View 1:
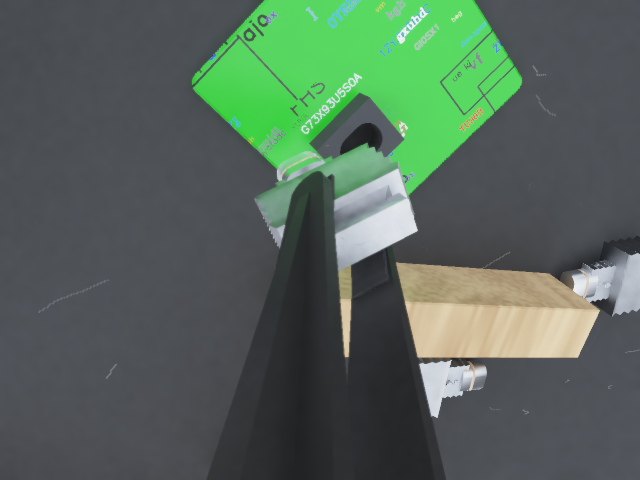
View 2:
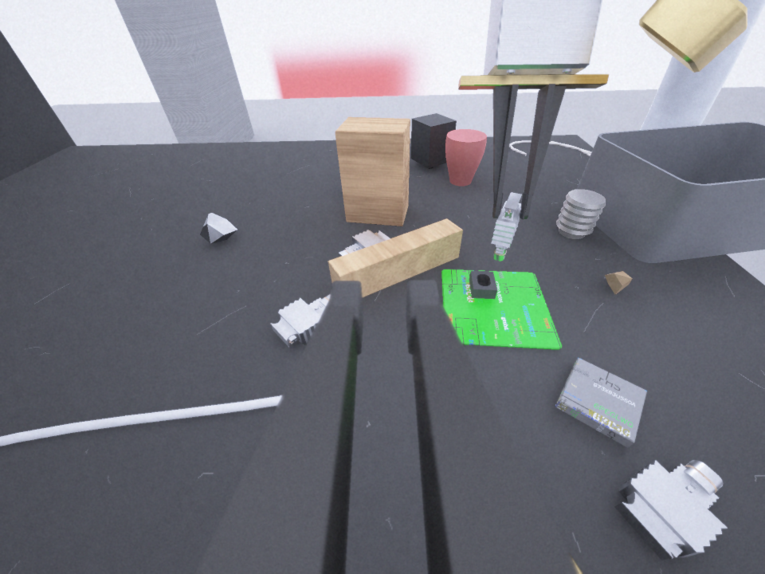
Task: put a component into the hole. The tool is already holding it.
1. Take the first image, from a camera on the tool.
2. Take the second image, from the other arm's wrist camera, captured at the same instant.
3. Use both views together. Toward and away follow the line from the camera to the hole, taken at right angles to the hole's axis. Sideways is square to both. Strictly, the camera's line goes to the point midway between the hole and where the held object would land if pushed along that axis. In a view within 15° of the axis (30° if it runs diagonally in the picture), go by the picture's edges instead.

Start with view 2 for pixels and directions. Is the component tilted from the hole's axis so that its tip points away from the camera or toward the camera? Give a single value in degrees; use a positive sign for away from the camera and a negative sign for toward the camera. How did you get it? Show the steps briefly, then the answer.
If it were straight, the component would be seen about 55° from end-on
It's seen about 52° from end-on
Its back end leans 55 - 52 = 3° toward the camera, so its tip points away from the camera
Answer: 3

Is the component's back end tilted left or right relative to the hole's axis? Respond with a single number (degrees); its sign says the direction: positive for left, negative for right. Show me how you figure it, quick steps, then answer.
Tip at x=499, y=256
50 mm back along its center line: x=512, y=204
If it were straight, that would be at x=513, y=203
The difference has a component of 0.7 px left
At about 1.39 px/mm, that's 0.7 / 1.39 = 0.5 mm
Its back end leans asin(0.5 / 50) = 1° that way, so its tip points right
Answer: 1

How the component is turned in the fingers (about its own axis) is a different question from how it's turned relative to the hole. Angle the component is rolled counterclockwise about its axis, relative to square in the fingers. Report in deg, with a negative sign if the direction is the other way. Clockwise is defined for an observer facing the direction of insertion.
-21

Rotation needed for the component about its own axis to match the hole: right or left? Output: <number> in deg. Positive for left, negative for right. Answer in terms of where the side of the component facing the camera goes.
-21

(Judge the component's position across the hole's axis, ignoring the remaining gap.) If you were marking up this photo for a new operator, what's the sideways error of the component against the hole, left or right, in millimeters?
Right, 7.4 mm

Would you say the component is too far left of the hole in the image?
No

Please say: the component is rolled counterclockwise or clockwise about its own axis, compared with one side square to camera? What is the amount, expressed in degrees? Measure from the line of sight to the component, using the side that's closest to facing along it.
Clockwise, 4°

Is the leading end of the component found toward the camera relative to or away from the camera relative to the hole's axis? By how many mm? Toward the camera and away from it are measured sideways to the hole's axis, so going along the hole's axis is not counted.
Away, 22.7 mm

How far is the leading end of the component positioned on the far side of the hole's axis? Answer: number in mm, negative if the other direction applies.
22.7
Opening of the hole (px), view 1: x=361, y=145
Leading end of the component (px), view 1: x=298, y=169
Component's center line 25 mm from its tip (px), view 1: x=323, y=196
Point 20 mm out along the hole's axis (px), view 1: x=383, y=161
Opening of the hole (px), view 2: x=483, y=280
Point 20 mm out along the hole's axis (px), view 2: x=488, y=261
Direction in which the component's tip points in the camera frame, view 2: [0.05, 0.70, 0.71]
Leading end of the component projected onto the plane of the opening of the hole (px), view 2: x=496, y=266
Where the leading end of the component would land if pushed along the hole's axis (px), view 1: x=291, y=159

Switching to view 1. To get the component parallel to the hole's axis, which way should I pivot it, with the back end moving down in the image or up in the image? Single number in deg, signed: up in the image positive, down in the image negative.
-1

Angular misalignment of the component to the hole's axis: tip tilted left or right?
Left

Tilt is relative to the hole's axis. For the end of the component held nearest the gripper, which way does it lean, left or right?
right
